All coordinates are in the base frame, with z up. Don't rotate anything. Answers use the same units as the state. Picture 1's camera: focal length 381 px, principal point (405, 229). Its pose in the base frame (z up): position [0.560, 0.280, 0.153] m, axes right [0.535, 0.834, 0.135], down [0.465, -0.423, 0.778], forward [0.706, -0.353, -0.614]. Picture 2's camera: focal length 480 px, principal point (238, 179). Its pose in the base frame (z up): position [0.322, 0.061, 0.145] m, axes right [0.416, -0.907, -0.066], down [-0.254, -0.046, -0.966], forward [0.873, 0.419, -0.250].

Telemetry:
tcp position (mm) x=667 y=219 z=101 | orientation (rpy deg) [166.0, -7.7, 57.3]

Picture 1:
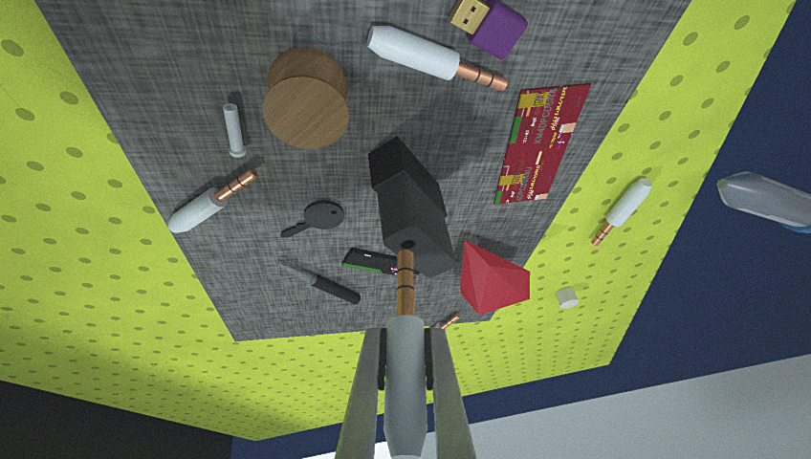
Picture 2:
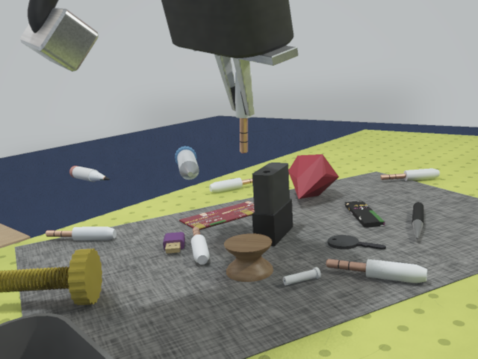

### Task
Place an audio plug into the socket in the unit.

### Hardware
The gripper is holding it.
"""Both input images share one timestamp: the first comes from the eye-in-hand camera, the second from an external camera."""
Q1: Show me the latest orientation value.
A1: [166.0, -7.7, 57.3]
